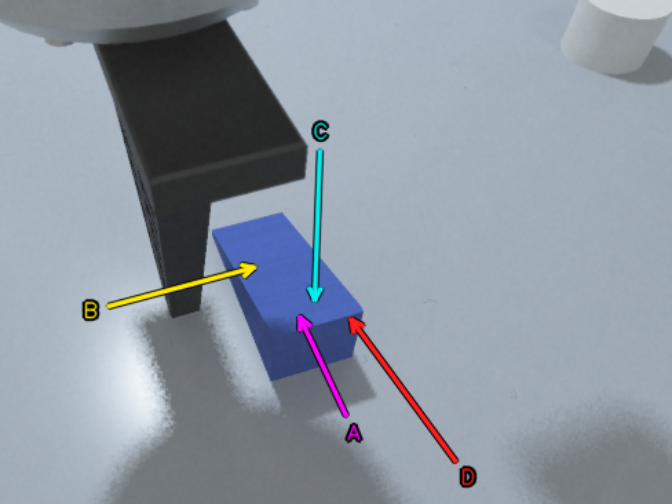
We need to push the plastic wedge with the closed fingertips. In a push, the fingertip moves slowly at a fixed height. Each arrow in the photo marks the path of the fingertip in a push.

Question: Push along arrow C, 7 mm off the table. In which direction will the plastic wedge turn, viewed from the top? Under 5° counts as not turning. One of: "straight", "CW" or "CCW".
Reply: straight
